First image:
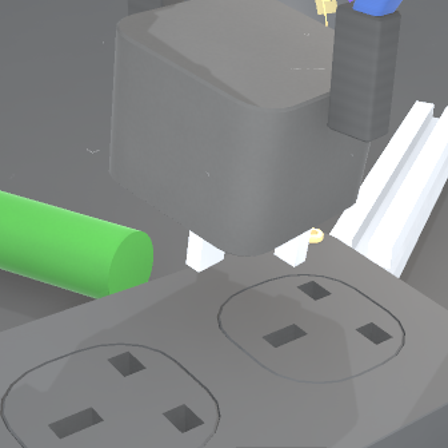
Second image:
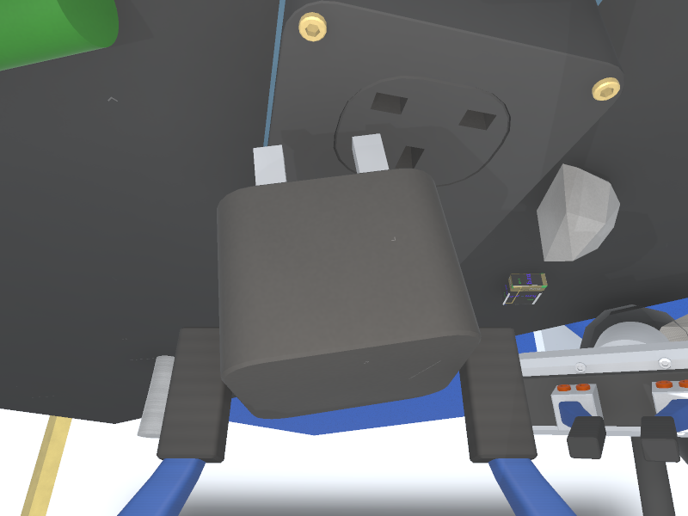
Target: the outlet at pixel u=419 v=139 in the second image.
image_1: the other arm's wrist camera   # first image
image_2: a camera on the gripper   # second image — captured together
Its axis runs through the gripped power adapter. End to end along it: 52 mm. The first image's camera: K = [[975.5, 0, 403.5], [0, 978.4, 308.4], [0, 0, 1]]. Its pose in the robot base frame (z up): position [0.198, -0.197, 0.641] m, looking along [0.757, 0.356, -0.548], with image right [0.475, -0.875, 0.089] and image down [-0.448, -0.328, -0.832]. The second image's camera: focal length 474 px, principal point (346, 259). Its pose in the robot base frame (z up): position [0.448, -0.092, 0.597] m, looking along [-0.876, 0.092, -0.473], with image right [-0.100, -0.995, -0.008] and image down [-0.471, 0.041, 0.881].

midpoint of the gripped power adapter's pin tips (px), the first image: (227, 251)
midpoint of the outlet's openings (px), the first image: (311, 324)
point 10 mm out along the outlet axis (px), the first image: (312, 287)
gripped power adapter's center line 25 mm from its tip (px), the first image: (240, 159)
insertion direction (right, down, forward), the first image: [-0.09, 0.83, 0.55]
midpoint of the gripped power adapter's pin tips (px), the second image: (319, 172)
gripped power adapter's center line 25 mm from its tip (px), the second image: (333, 261)
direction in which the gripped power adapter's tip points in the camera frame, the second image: [-0.15, -0.87, 0.48]
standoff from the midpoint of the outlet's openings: 10 mm
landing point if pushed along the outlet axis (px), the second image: (320, 141)
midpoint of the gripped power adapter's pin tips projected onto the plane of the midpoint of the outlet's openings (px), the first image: (227, 287)
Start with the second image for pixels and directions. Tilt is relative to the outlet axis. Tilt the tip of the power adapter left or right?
Right
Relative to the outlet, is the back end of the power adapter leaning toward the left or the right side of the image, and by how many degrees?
Toward the right side, 9 degrees
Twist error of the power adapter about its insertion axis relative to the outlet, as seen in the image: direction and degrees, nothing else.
counterclockwise 13°
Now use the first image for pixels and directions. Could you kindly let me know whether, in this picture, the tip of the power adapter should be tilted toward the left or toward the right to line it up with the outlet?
The tip should be tilted toward the right.
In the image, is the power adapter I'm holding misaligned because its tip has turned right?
No
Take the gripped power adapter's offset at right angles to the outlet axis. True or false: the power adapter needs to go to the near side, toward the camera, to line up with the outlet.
True
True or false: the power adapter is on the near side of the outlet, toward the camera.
False
